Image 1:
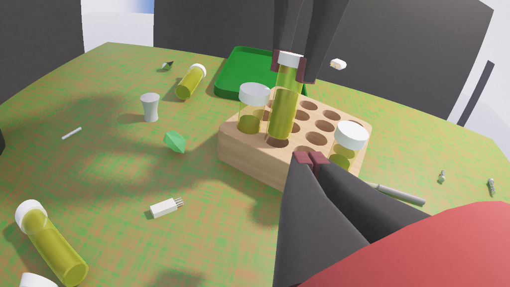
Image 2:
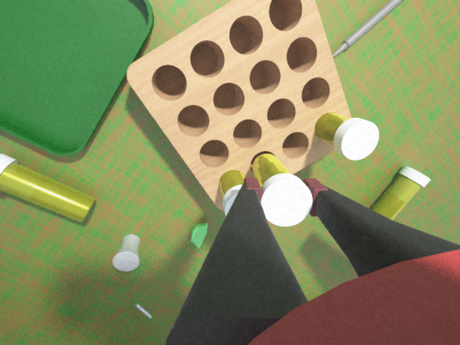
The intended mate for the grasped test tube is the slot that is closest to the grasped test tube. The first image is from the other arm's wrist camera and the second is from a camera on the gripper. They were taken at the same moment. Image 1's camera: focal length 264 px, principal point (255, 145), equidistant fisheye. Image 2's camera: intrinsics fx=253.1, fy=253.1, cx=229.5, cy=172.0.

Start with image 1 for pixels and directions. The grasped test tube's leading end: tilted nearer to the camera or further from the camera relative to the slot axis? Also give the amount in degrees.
Nearer, 13°

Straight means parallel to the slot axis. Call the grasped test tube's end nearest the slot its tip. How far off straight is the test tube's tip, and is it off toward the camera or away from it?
13°, toward the camera
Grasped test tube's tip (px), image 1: (277, 134)
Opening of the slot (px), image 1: (276, 140)
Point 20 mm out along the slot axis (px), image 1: (281, 122)
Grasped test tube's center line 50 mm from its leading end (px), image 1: (289, 82)
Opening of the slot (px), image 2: (263, 164)
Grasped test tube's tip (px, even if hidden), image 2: (266, 167)
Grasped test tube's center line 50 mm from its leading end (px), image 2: (277, 187)
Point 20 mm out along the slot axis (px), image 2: (271, 174)
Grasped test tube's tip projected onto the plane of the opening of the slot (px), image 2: (263, 164)
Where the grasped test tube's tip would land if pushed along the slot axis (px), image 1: (276, 140)
